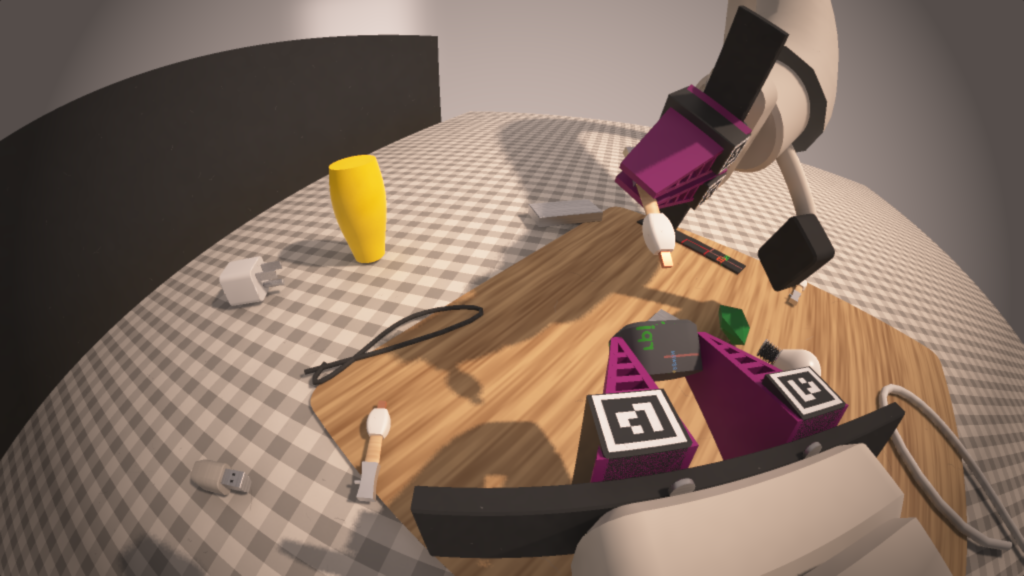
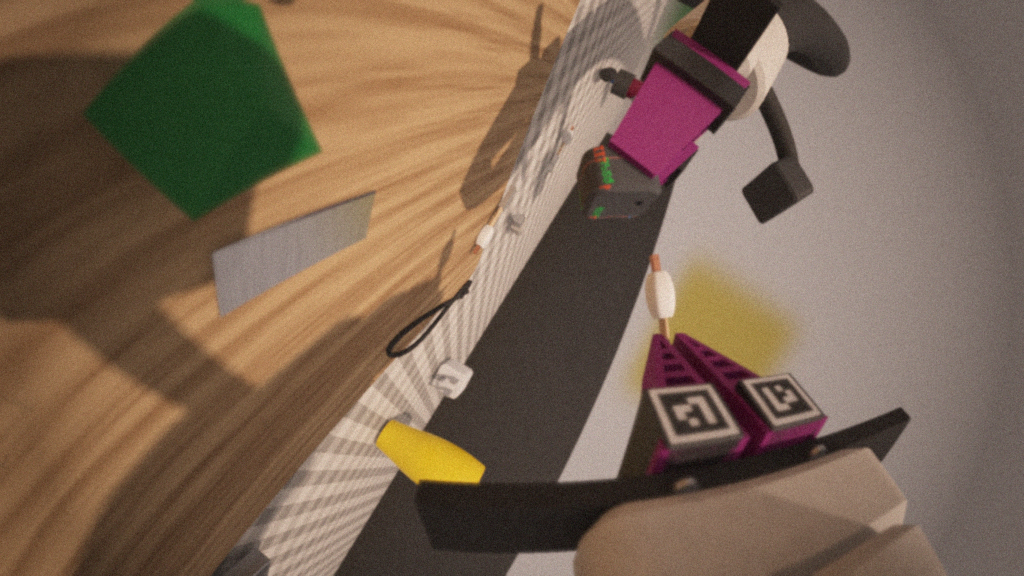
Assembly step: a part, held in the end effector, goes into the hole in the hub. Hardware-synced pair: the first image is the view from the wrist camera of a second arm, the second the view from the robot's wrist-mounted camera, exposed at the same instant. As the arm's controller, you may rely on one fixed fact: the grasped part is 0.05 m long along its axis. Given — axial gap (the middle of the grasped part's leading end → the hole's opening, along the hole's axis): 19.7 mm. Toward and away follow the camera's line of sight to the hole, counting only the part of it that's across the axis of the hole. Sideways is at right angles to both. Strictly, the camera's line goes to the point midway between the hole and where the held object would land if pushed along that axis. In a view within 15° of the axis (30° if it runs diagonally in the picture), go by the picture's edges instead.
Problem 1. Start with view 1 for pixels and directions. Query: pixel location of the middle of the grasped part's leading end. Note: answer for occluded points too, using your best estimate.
(667, 267)
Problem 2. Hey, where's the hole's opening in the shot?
(661, 324)
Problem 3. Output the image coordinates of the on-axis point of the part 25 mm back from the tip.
(649, 203)
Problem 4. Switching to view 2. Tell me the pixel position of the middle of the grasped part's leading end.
(653, 255)
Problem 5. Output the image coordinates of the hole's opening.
(638, 204)
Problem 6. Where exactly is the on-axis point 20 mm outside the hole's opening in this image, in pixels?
(648, 260)
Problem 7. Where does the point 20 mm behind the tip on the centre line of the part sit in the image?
(662, 319)
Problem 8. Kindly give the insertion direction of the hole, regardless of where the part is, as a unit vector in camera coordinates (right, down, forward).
[-0.07, -0.98, 0.19]
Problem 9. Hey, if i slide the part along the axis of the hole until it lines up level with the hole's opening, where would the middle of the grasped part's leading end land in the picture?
(643, 196)
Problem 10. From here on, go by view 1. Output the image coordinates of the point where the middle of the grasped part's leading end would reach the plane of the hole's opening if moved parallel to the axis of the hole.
(677, 324)
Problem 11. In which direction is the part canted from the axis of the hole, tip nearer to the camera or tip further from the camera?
Further
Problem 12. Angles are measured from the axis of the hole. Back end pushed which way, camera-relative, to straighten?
Away from the camera.
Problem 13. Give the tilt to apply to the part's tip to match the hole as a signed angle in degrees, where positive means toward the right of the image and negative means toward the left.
-3.1°
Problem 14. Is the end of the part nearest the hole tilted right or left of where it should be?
right
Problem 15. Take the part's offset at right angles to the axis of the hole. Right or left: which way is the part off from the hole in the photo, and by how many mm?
Right, 5 mm
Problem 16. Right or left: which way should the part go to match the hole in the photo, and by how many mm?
Left, 5 mm
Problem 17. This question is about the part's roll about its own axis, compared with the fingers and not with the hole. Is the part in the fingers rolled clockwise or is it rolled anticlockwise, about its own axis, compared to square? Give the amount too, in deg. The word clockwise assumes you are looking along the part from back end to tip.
Unclear from this view: somewhere between 8.0° clockwise and 24.0° anticlockwise. A closer look or another angle would help.
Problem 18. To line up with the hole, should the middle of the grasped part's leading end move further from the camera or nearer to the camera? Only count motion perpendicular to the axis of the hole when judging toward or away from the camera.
Nearer
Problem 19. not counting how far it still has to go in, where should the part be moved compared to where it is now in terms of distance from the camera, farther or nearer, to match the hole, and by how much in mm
nearer, 3 mm
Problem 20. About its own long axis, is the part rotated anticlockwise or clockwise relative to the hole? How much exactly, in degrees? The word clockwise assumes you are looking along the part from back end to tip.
Hard to tell from this view: probably between 10.0° clockwise and 22.0° anticlockwise. A closer look or another angle would help.
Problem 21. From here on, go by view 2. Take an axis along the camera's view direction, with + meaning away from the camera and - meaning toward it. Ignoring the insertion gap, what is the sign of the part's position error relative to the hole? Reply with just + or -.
-
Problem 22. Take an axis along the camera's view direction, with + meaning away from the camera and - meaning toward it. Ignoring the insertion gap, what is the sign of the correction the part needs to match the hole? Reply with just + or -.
+
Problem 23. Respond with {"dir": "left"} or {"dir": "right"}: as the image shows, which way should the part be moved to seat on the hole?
{"dir": "left"}
